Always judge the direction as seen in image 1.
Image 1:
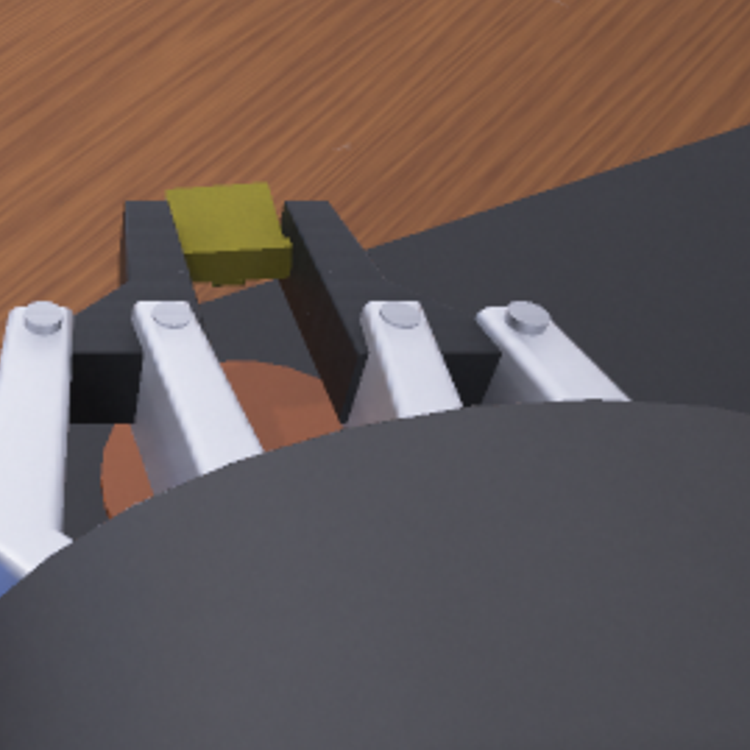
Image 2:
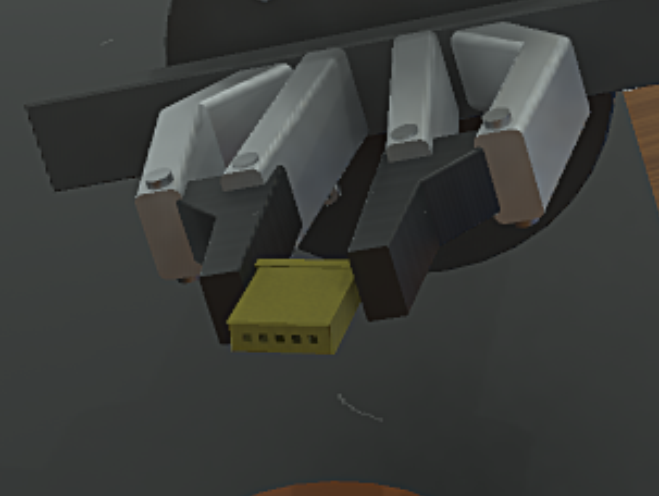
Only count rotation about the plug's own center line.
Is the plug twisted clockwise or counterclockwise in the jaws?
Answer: counterclockwise
